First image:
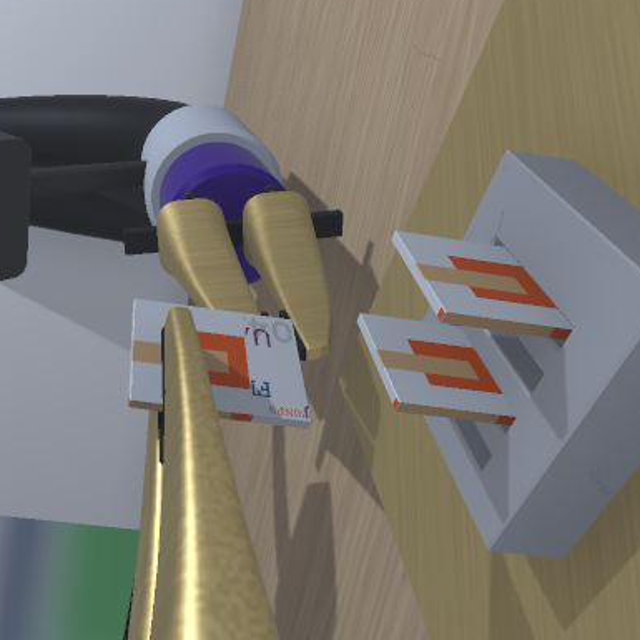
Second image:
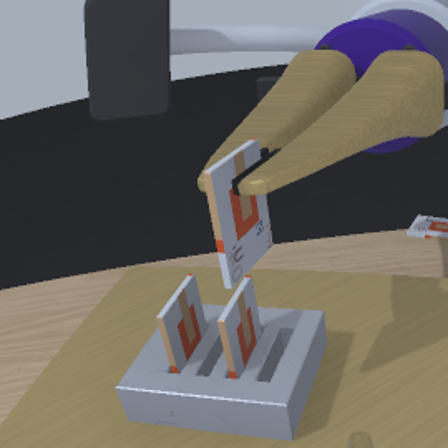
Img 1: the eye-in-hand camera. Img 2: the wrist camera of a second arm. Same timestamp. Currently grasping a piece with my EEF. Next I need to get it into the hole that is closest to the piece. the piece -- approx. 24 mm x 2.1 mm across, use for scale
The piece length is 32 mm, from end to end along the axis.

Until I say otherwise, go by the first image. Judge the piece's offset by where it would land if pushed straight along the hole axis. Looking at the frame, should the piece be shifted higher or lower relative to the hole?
Lower

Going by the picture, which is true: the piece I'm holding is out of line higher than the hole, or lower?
higher

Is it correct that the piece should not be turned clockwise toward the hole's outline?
Yes

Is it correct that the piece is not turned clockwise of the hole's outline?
No

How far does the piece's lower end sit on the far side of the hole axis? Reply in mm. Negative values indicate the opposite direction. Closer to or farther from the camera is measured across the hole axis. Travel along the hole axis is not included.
0.1
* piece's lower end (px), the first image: [299, 370]
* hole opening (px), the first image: [454, 408]
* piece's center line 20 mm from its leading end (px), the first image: [195, 357]
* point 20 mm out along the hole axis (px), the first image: [354, 395]
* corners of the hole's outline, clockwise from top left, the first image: [434, 354], [489, 455], [479, 471], [426, 369]
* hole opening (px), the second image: [275, 352]
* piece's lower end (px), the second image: [250, 266]
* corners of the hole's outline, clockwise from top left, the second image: [280, 326], [293, 327], [269, 381], [255, 379]
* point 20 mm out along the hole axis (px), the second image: [266, 295]
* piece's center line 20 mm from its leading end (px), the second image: [239, 198]
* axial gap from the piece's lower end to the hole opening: 30.9 mm
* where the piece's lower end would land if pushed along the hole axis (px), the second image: [265, 356]
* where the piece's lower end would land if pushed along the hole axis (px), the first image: [455, 390]

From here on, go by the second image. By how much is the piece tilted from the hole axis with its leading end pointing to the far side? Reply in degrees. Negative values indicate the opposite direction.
0
